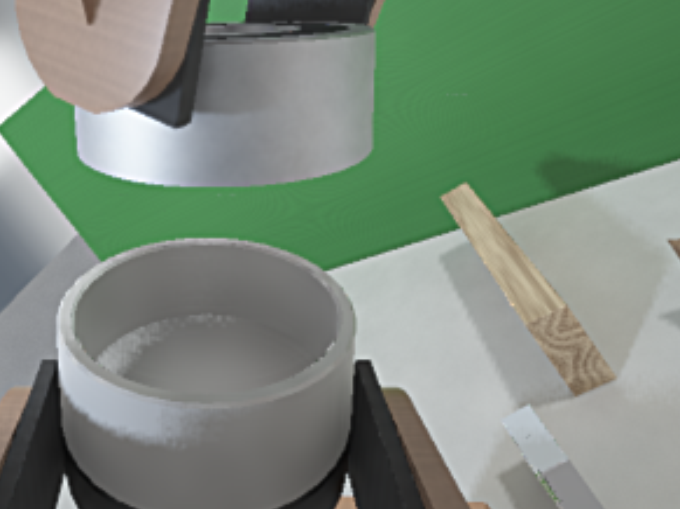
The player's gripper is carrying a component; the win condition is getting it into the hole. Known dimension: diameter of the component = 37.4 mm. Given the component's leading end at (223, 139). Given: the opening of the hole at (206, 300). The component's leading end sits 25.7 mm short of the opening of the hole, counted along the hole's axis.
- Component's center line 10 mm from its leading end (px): (221, 63)
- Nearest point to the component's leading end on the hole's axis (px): (206, 131)
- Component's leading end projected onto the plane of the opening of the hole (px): (222, 316)
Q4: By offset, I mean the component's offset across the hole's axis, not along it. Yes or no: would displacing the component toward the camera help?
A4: No
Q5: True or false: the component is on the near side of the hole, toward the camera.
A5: True
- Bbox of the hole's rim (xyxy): [74, 243, 338, 389]
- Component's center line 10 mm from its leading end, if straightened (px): (224, 63)
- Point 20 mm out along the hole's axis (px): (206, 170)
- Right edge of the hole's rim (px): (335, 301)
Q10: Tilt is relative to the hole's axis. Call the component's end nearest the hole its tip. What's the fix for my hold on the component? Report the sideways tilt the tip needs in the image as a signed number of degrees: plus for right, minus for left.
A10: -1.6°
